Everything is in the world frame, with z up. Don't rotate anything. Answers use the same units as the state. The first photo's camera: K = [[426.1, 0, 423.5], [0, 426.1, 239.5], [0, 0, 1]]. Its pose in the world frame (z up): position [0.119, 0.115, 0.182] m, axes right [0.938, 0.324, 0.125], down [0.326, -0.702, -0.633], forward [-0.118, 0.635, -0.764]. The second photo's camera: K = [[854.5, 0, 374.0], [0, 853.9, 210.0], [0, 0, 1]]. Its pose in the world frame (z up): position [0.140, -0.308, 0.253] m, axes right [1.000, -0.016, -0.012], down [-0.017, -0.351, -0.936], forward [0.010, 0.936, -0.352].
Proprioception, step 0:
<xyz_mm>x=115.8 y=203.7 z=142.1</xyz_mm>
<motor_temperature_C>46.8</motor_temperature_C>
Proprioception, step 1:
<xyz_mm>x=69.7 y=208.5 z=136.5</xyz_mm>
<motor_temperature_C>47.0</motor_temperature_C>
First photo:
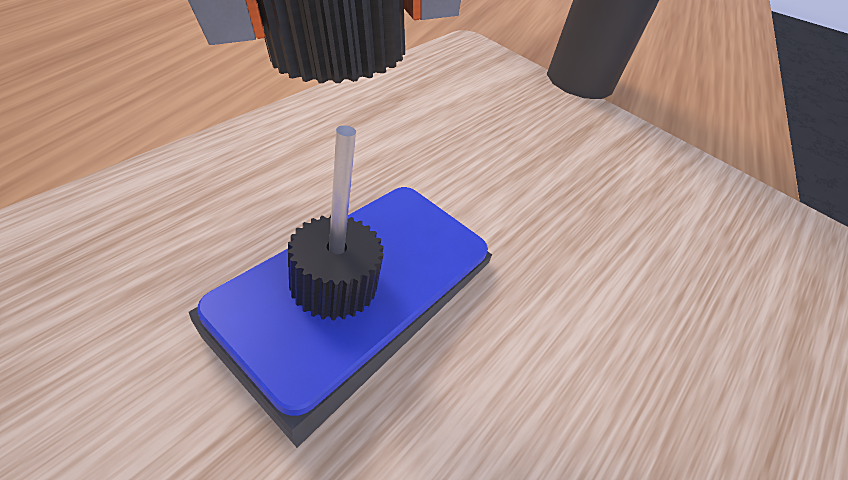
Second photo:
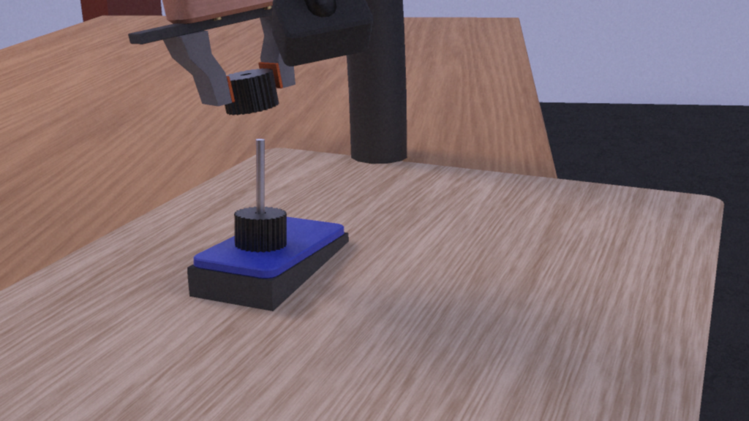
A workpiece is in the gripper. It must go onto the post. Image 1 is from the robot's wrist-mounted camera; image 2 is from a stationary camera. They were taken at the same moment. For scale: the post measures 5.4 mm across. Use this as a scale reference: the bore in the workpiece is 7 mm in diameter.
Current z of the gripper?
136.5 mm
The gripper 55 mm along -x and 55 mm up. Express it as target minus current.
x=-55.0 y=0.0 z=55.0
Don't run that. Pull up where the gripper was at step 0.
x=115.8 y=203.7 z=142.1
